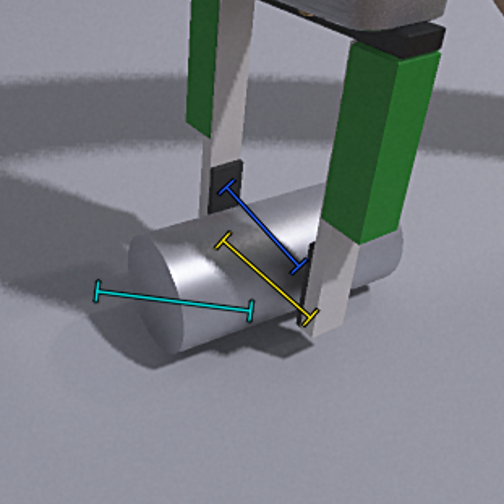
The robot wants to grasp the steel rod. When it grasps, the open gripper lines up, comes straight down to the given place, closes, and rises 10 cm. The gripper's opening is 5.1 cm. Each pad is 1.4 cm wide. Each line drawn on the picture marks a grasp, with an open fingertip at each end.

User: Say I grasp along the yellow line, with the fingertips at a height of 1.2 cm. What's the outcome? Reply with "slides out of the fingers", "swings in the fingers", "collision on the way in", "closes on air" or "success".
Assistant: success
